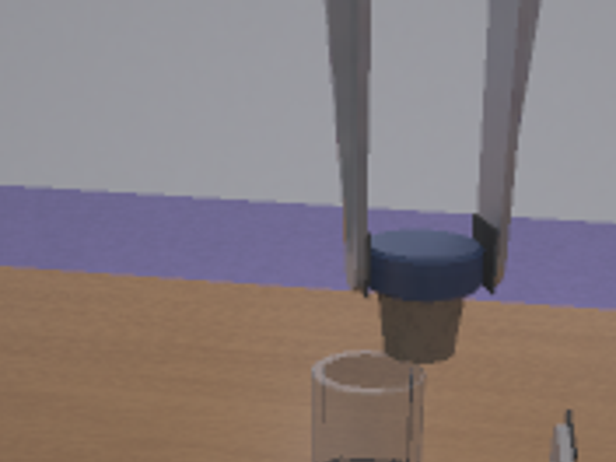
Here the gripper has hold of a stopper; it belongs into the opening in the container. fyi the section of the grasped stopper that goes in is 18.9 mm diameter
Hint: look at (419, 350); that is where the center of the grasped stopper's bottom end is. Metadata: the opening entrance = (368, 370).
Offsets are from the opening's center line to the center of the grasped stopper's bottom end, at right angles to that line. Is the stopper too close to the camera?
No.

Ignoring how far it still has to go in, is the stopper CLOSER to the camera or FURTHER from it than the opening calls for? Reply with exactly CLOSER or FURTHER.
FURTHER

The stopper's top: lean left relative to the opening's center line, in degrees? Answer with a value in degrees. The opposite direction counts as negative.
0.3

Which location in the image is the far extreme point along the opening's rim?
(370, 354)

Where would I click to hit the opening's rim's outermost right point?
(413, 371)

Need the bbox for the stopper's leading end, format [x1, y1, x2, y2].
[383, 338, 454, 363]

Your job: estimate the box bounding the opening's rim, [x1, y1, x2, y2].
[323, 354, 413, 388]

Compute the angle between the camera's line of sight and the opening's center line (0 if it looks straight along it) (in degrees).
68.0°

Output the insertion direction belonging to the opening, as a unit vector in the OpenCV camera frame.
[-0.04, 0.93, 0.37]

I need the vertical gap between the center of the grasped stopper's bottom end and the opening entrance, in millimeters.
0.2 mm

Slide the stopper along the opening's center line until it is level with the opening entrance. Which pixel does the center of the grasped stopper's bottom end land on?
(418, 351)

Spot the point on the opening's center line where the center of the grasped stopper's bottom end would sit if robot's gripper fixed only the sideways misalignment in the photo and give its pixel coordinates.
(368, 369)

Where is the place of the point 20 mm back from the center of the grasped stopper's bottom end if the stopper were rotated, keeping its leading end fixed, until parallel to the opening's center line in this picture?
(423, 264)
